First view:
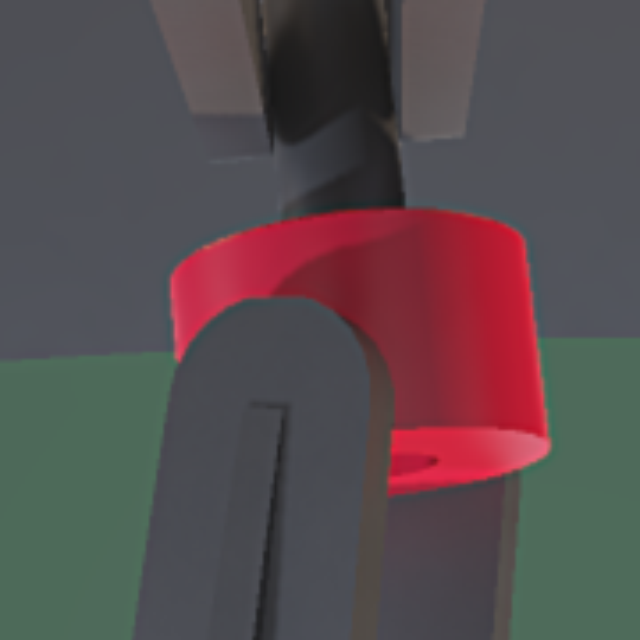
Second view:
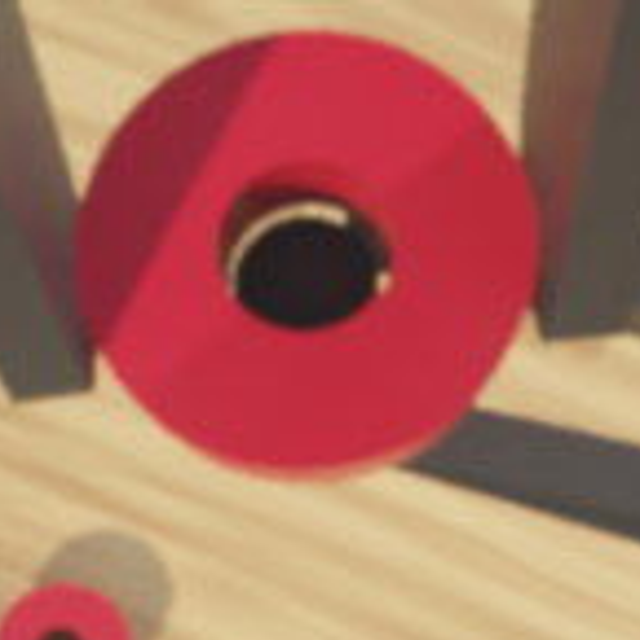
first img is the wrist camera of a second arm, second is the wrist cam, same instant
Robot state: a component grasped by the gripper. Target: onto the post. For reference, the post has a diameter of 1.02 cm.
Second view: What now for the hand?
It's lined up and straight, so slide it straight on.
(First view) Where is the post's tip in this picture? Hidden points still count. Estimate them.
(348, 263)
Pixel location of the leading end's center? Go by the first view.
(347, 264)
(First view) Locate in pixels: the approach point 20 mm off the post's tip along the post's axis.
(374, 505)
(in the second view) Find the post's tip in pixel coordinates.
(305, 284)
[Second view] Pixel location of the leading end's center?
(309, 283)
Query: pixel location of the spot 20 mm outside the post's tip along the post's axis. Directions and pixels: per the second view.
(299, 239)
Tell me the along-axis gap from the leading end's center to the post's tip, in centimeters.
0.02
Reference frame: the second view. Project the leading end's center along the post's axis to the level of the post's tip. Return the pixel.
(309, 284)
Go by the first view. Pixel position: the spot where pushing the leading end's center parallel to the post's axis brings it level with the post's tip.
(347, 262)
